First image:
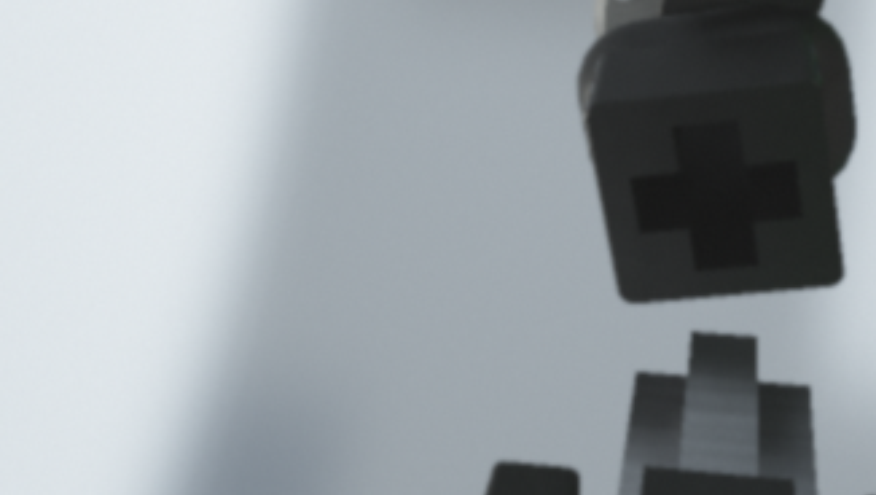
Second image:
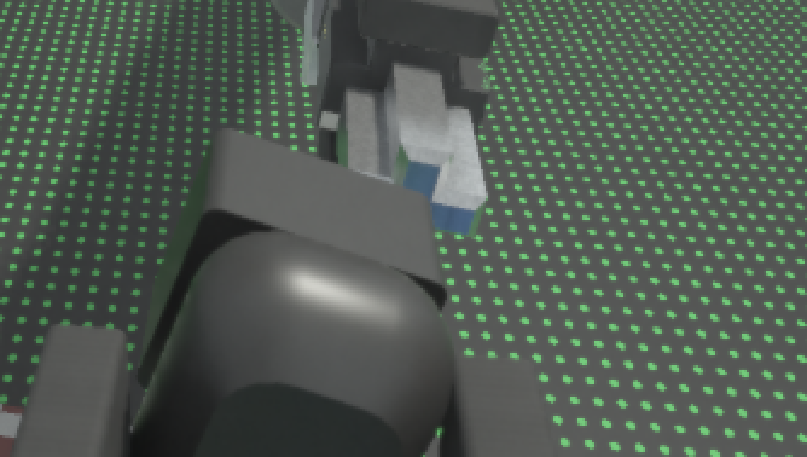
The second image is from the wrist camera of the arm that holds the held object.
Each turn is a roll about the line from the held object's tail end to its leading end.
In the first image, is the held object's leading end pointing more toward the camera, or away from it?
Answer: Toward

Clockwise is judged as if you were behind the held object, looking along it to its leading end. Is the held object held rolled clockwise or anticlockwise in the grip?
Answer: Clockwise

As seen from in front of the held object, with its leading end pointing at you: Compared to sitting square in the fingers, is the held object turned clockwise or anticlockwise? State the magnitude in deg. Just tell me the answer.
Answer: Anticlockwise, 18.9°

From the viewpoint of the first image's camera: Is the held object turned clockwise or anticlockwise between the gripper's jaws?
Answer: Anticlockwise
